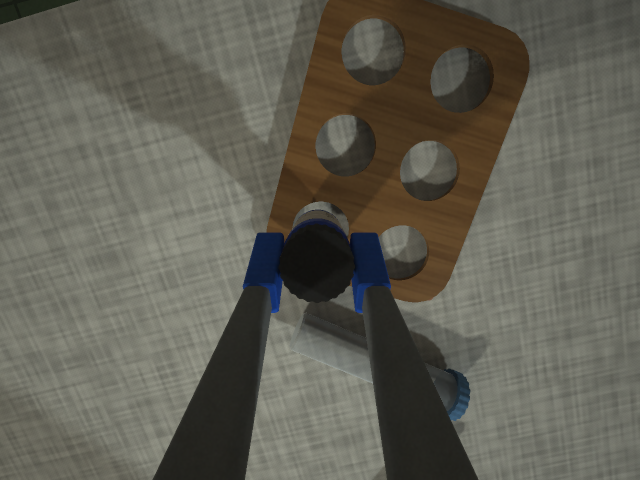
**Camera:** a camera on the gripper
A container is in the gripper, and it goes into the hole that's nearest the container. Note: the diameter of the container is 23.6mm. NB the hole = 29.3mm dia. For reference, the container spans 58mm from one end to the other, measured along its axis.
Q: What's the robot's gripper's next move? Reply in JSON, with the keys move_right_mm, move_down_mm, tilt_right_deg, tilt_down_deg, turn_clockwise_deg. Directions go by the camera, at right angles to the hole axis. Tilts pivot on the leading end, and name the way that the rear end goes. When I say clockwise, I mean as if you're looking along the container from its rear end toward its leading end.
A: {"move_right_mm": 1.5, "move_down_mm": -0.1, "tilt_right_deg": 0, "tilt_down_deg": 0, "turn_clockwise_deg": 0}
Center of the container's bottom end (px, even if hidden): (317, 233)
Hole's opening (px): (320, 230)
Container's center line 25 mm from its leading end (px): (317, 244)
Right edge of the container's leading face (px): (338, 233)
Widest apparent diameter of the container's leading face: 41 px
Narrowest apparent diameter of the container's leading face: 40 px
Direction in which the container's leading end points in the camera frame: [0.00, -0.20, 0.98]
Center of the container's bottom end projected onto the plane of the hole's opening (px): (317, 230)
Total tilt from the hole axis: 0°
